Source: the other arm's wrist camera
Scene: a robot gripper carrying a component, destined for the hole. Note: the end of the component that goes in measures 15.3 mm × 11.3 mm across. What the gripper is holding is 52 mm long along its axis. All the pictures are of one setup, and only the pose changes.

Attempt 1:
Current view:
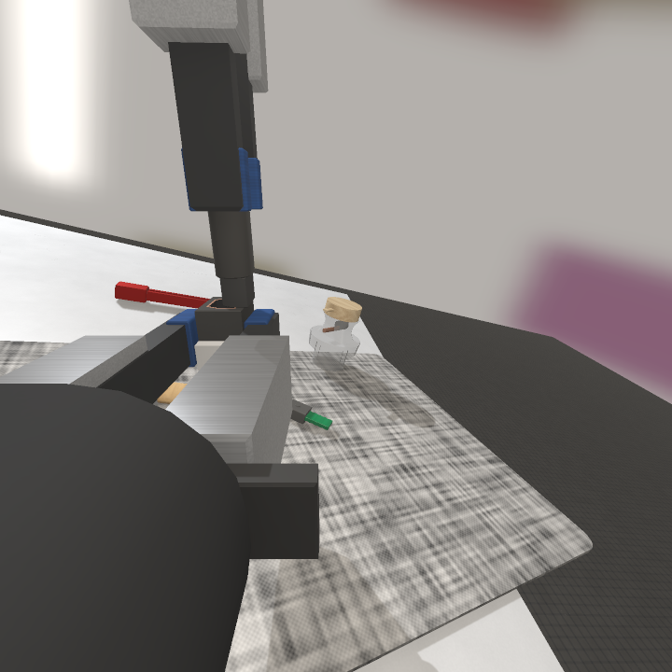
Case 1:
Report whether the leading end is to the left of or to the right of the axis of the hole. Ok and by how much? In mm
right, 5.9 mm

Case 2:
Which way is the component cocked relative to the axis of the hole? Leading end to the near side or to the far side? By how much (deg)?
far side, 1.2 degrees

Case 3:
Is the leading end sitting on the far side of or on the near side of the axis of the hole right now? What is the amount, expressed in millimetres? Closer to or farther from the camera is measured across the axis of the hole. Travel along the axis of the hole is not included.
near side, 2.2 mm

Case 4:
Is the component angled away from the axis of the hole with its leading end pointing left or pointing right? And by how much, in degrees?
right, 0.4 degrees

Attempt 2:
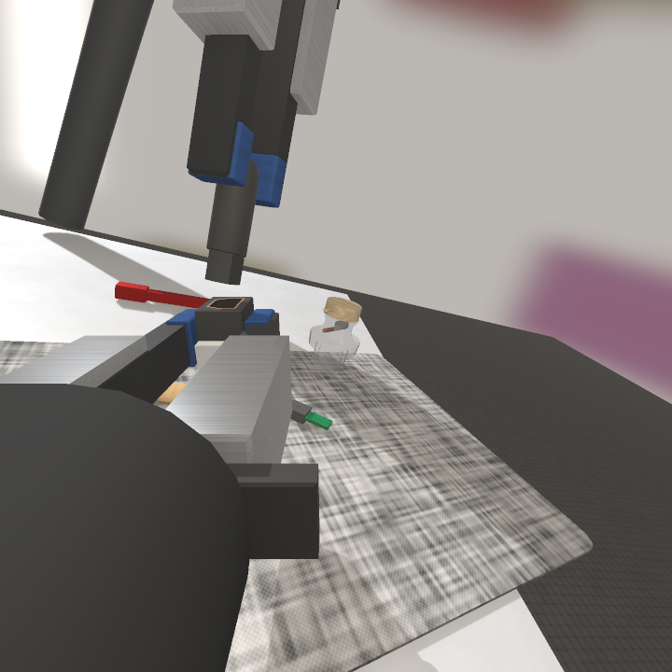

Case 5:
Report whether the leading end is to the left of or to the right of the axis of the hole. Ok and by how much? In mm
left, 0.5 mm

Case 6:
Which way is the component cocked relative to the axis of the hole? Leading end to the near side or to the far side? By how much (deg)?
near side, 9.2 degrees

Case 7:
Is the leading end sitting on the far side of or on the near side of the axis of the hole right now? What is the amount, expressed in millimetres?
far side, 1.9 mm

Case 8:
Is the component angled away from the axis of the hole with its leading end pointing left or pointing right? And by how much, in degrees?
left, 15.1 degrees

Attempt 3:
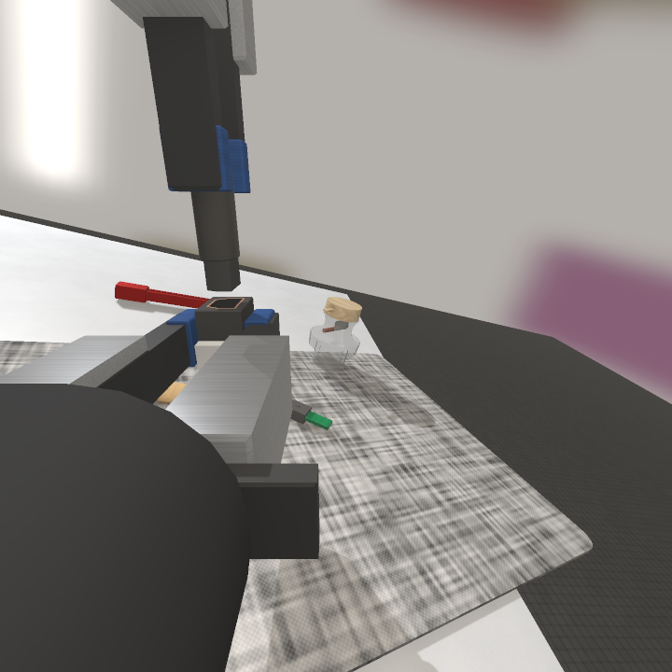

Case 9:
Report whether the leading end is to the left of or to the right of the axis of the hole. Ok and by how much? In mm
0.0 mm

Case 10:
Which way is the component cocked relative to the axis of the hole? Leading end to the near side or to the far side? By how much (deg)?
0.0 degrees

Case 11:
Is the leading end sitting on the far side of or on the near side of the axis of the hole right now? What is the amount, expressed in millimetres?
0.0 mm

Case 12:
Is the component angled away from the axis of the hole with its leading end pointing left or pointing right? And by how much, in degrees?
0.0 degrees

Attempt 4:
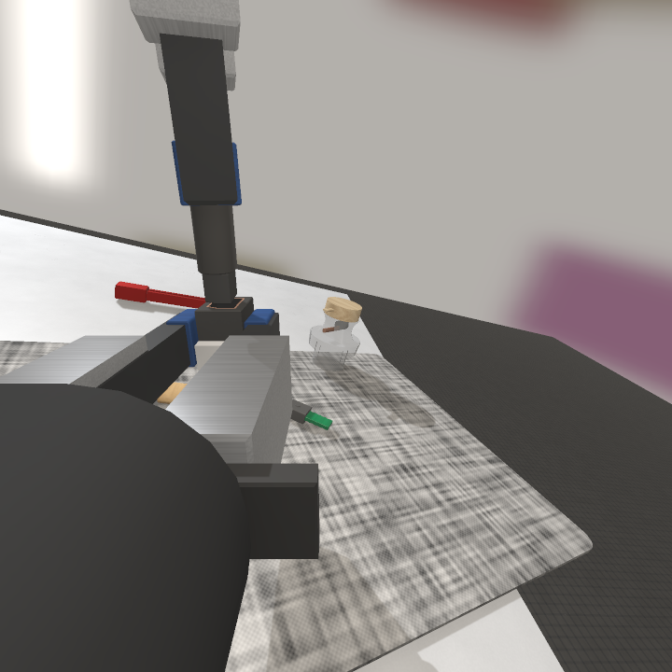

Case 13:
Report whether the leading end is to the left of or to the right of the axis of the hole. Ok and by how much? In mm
left, 1.6 mm

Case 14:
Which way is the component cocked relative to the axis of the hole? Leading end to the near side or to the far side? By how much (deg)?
far side, 1.9 degrees

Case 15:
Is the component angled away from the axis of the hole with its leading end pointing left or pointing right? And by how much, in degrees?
left, 0.8 degrees

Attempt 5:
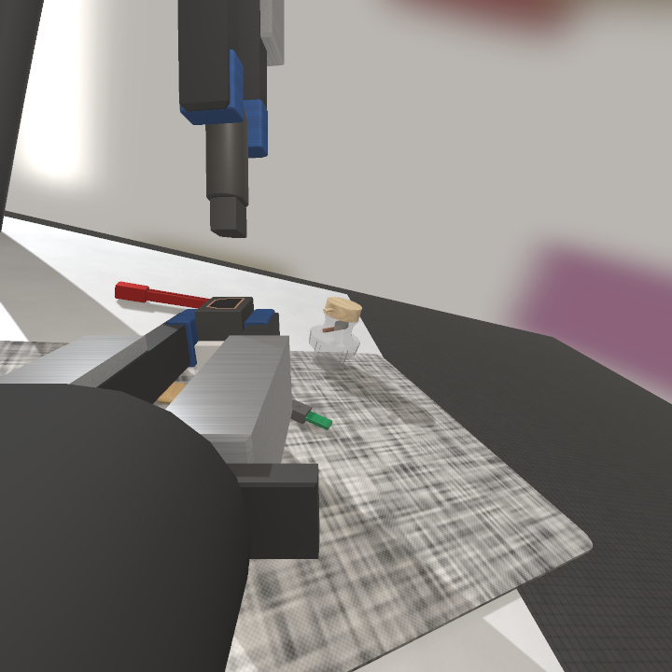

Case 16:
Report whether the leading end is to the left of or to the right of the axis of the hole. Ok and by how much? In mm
right, 4.3 mm

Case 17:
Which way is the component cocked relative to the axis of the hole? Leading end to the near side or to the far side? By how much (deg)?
near side, 16.5 degrees

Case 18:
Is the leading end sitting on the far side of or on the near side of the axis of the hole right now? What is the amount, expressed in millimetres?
near side, 2.2 mm

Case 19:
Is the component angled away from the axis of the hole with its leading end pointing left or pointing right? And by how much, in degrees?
left, 5.5 degrees
